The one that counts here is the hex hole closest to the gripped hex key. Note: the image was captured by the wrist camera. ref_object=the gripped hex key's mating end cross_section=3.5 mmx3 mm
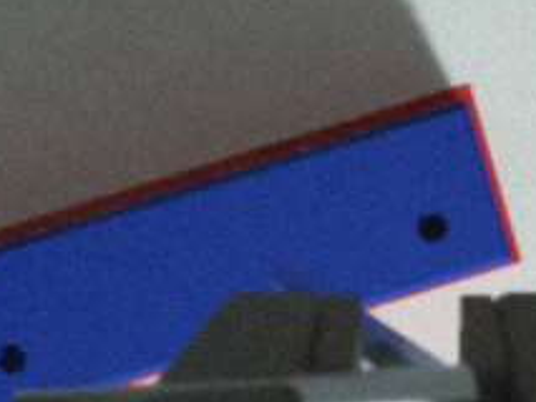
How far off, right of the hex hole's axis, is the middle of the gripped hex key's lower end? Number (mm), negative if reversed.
-16.4
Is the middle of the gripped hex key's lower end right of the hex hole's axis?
no
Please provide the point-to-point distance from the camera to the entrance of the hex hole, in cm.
15.6 cm
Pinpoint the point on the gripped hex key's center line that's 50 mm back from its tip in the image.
(385, 354)
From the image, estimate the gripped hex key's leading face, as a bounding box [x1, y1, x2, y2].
[269, 262, 301, 292]
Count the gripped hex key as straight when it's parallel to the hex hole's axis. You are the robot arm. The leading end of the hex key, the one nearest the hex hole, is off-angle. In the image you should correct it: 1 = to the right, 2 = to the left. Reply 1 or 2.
1
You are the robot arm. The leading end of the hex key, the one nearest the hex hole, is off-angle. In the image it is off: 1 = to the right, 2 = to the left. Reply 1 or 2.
2
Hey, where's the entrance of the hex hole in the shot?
(432, 227)
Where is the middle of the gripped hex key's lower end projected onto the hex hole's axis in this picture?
(444, 246)
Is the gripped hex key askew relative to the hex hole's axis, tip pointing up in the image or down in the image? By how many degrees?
down, 1 degree
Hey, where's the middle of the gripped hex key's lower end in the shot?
(285, 277)
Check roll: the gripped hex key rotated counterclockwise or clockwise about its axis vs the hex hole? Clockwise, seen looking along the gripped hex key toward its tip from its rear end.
clockwise
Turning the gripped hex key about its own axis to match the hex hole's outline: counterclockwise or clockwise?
counterclockwise
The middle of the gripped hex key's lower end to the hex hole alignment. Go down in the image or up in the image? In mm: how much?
up, 3.2 mm
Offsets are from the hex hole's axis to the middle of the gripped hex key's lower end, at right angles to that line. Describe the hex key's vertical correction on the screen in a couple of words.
Move it up
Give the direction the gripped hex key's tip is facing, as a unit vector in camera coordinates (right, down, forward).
[-0.22, -0.14, 0.96]
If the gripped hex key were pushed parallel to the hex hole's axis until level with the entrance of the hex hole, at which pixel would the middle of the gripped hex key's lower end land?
(294, 254)
